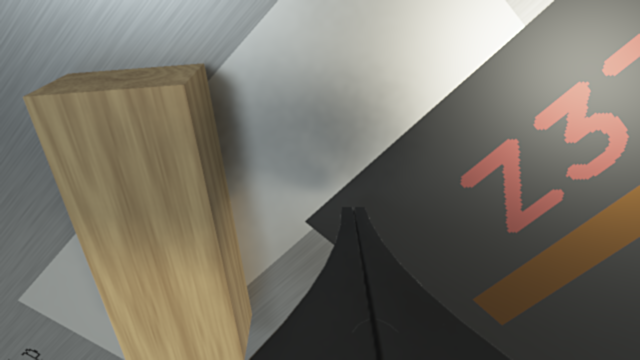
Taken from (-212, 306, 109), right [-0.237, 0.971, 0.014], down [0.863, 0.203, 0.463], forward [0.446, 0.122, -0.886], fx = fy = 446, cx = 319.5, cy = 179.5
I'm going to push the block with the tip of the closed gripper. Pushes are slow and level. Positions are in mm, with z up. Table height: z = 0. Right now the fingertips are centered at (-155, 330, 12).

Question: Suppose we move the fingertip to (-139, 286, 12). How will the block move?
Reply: It slides along with almost no turn.
